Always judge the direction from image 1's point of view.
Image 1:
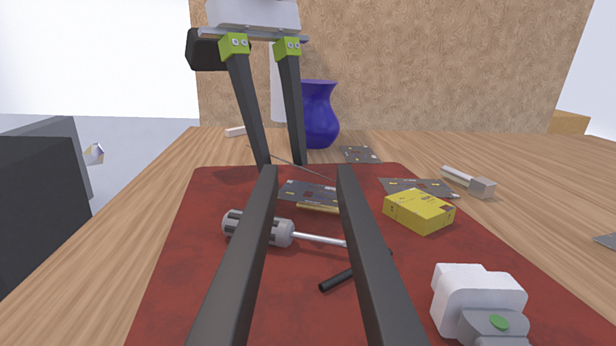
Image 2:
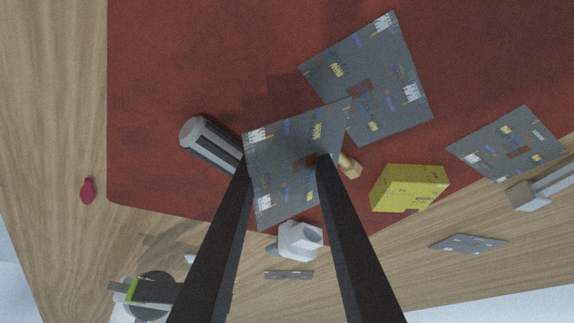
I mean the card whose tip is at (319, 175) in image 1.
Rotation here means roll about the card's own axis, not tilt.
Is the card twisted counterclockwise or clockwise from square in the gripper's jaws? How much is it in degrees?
Clockwise, 28°
